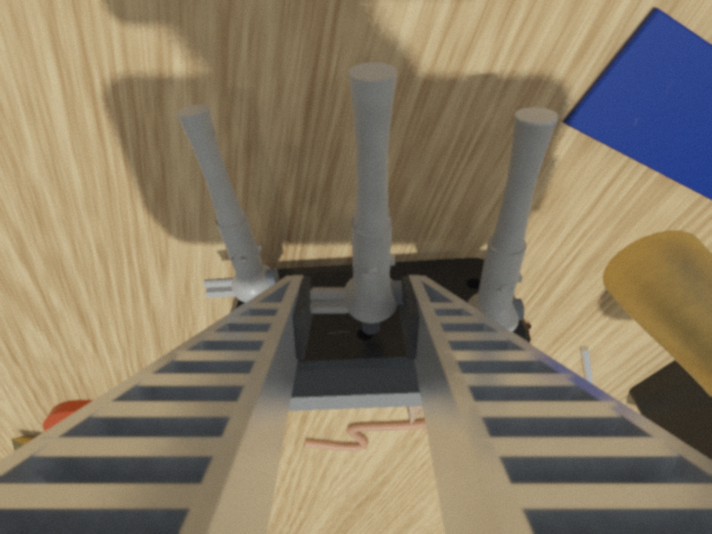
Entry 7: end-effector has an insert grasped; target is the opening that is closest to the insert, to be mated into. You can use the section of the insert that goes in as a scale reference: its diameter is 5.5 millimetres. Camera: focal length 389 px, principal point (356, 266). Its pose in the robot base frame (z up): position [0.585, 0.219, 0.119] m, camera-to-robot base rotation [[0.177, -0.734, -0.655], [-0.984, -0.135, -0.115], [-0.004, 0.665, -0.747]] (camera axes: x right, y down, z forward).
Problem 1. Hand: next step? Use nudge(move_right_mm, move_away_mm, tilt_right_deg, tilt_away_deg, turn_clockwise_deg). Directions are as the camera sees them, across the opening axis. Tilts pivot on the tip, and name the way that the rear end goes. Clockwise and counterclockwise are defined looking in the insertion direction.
nudge(-1.9, 1.6, -3, 6, 0)
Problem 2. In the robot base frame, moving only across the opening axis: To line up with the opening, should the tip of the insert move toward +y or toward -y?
+y
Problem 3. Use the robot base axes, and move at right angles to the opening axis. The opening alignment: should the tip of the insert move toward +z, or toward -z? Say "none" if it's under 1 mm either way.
-z
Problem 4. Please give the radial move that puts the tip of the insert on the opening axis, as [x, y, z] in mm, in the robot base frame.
[-0.5, 1.9, -1.5]
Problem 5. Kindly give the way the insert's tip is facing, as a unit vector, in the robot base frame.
[-0.98, -0.20, -0.09]
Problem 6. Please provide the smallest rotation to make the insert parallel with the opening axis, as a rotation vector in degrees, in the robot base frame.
[-1, 5, 3]
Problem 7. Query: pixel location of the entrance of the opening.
(365, 333)
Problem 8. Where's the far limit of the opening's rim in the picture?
(364, 326)
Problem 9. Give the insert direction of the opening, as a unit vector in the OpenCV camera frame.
[0.08, 0.74, 0.66]
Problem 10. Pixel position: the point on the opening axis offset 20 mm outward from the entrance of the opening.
(361, 289)
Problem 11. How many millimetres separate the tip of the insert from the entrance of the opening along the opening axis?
5 mm
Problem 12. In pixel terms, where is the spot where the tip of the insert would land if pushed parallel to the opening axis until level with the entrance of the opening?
(371, 336)
